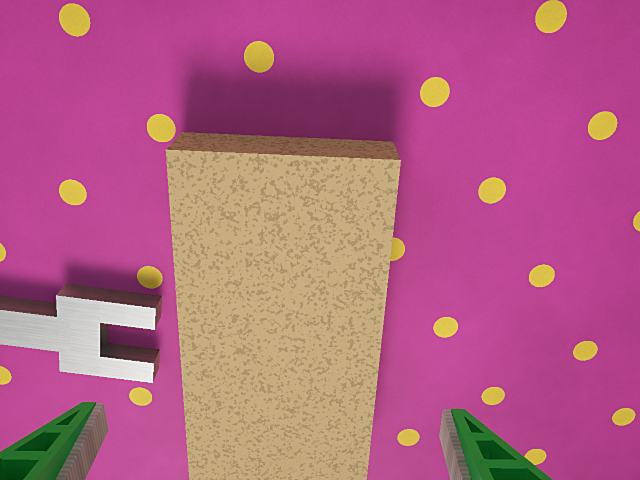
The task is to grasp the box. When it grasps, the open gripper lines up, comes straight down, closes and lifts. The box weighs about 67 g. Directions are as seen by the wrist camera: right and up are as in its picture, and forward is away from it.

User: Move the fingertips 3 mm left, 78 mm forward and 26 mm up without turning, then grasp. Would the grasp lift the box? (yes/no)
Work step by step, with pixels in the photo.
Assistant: Open fingertips: [176, 283] and [390, 287]
Their height above the table: 14 mm
Way in: clear.
The fingers overlap it by 10 mm from their tips.
Width at the pads: 76 mm
Once gripped, the pads press on it head-on.
Weight: about 67 g
Center of mass: [282, 326], 20 mm horizontally from the middle of where it's gripped
The pads can hold that.
Answer: yes

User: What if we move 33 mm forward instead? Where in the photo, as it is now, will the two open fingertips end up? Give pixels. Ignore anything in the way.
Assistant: [148, 381] and [417, 386]

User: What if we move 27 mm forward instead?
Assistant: [141, 387] and [421, 392]

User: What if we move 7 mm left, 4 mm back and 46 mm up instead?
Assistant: [72, 229] and [416, 235]
